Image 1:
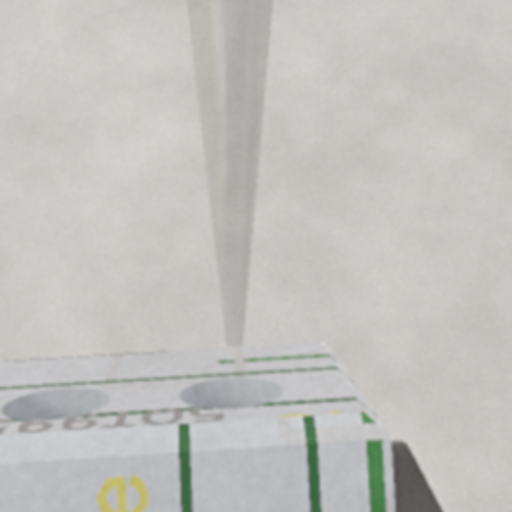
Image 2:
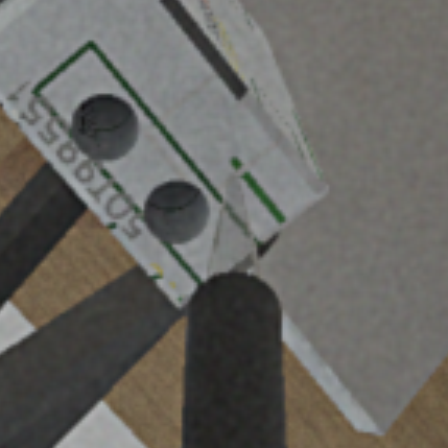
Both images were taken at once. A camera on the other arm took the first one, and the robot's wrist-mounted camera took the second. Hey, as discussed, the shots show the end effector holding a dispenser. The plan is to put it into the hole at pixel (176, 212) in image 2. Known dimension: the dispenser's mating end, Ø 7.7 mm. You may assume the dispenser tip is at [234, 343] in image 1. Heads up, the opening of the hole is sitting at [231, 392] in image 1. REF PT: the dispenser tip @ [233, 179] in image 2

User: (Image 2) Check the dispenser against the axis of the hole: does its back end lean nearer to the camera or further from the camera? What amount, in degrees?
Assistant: Further, 5°

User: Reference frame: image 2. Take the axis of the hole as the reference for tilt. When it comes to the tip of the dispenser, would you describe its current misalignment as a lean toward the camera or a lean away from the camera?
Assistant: Toward

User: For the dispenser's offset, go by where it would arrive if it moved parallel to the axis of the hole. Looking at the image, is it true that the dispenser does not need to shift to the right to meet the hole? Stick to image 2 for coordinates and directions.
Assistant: Yes

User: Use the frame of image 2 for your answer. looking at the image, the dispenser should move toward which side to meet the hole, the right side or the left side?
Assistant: the left side

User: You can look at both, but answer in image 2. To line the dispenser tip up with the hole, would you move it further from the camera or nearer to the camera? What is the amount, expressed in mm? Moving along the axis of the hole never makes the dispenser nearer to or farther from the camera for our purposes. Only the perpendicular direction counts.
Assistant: Further, 3 mm

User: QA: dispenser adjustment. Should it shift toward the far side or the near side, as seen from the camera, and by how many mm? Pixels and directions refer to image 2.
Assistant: Far side, 3 mm

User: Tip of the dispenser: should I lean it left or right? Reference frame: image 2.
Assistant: Left.
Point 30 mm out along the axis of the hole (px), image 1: [213, 11]
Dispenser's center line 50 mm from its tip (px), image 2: [234, 405]
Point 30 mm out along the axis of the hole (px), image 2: [195, 310]
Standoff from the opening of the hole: 2 mm
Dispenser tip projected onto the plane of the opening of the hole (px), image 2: [232, 174]
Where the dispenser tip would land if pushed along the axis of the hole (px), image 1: [235, 364]
